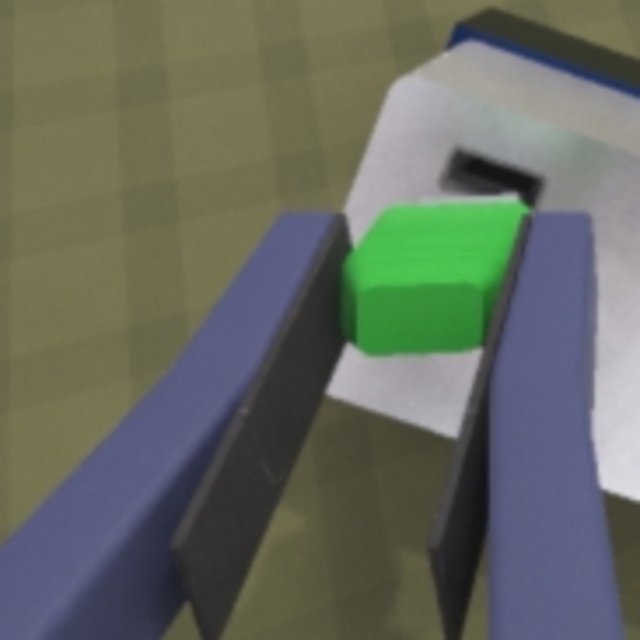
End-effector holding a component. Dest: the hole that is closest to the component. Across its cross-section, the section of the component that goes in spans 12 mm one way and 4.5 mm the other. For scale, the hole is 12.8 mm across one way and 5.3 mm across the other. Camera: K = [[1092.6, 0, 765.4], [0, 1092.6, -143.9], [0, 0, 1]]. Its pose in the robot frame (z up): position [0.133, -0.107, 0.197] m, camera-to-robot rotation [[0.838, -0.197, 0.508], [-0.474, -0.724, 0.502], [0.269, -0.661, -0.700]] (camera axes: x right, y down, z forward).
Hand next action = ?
Tilt the component's tail end 4° left, pivoting on its tip. Roll it 20° clockwise, as seen from its tail end. Shift the component 0.6 mm toward the top of the picture. Then slide it straight in.

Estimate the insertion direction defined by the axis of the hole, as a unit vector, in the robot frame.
[0.45, 0.50, -0.74]

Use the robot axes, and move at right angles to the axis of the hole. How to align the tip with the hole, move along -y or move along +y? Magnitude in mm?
0.3 mm +y

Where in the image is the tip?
[470, 213]

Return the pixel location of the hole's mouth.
[493, 182]

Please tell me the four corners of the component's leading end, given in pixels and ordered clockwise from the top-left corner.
[421, 197], [519, 193], [519, 229], [421, 233]

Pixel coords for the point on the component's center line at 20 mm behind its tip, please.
[443, 270]

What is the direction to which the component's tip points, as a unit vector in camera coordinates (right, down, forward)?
[-0.12, 0.02, 0.99]

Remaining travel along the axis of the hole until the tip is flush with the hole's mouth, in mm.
12.7 mm

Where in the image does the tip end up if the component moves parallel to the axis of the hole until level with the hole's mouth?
[490, 187]

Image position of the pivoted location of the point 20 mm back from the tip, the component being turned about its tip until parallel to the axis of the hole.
[430, 266]

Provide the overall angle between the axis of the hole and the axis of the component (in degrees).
4
